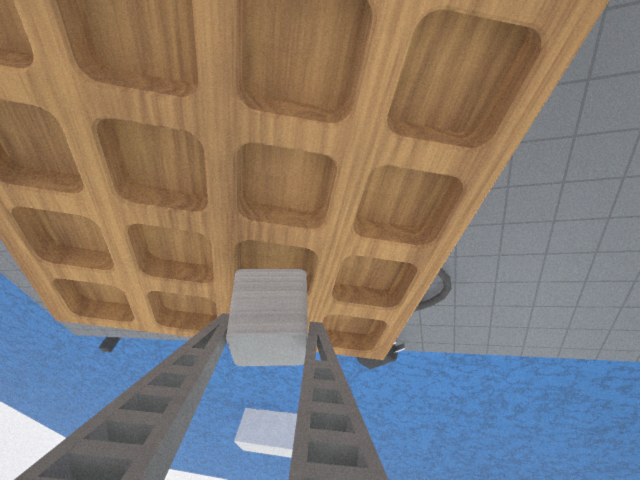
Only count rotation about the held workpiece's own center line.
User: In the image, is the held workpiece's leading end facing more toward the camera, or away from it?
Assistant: Away

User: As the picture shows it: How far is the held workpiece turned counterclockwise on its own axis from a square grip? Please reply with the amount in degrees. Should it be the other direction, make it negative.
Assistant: 0
